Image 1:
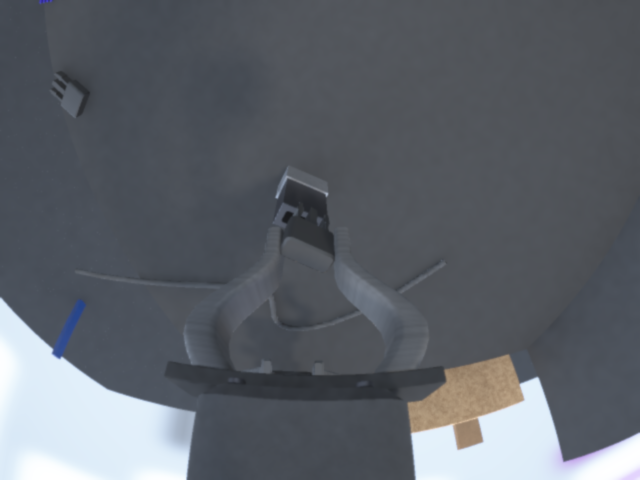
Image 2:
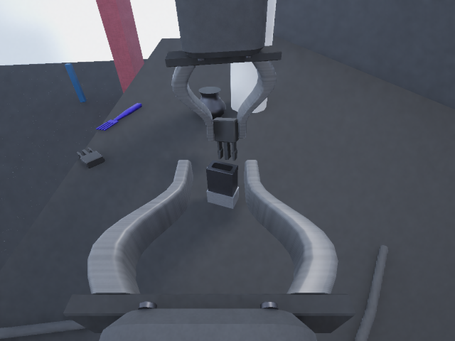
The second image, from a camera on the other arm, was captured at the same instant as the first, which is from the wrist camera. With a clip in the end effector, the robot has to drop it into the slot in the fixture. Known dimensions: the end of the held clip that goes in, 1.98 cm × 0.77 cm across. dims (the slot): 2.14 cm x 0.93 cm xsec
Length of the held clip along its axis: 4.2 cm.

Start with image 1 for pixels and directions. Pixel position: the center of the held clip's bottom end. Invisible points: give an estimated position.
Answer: (311, 214)

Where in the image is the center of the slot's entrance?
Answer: (299, 222)

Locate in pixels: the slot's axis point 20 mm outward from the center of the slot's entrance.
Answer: (298, 244)

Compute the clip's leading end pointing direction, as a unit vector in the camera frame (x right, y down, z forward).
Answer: [0.02, -0.52, 0.85]

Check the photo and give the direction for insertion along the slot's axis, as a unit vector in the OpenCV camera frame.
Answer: [-0.02, -0.65, 0.76]

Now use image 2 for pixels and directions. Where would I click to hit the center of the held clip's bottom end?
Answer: (227, 158)

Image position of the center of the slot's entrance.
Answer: (222, 166)

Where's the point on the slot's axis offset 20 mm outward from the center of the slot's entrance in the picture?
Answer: (221, 150)

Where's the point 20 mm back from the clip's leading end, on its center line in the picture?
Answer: (226, 140)

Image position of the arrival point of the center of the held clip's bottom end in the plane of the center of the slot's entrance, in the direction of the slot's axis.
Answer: (227, 161)

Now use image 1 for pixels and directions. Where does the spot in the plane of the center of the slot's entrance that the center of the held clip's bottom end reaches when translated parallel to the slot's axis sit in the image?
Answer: (311, 210)

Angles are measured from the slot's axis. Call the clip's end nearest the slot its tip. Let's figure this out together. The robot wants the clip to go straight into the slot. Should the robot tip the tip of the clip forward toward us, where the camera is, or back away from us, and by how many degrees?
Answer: Forward toward us, 9 degrees.

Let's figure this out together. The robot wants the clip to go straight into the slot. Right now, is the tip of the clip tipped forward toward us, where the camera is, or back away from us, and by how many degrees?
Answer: Back away from us, 9 degrees.

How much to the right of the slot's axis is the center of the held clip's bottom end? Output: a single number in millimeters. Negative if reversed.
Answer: 6.5

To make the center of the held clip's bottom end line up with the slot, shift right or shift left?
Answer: Left

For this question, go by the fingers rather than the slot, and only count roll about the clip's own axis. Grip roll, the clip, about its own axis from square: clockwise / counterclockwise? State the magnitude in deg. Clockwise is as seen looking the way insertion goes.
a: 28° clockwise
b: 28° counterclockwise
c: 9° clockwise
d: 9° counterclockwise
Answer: a

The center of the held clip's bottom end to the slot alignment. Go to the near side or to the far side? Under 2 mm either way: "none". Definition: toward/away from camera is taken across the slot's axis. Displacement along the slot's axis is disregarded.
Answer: Far side

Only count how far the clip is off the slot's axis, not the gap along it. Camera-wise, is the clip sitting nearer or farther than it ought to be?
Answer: nearer

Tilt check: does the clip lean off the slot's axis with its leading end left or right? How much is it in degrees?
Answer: Right, 3°

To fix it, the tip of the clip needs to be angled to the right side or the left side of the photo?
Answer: It needs to be angled to the left side.

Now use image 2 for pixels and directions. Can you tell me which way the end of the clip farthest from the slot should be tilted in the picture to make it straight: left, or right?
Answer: Right

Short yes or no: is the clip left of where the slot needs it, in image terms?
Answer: No
